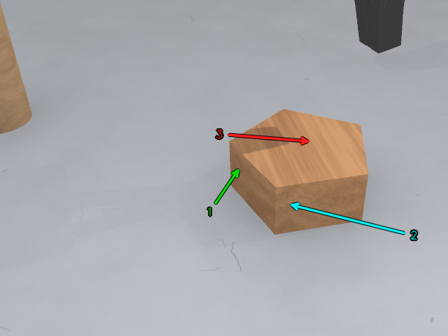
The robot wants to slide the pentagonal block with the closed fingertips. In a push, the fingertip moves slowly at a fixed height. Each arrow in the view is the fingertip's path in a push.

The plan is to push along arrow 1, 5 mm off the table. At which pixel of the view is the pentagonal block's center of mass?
(301, 167)

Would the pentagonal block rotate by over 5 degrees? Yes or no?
Yes
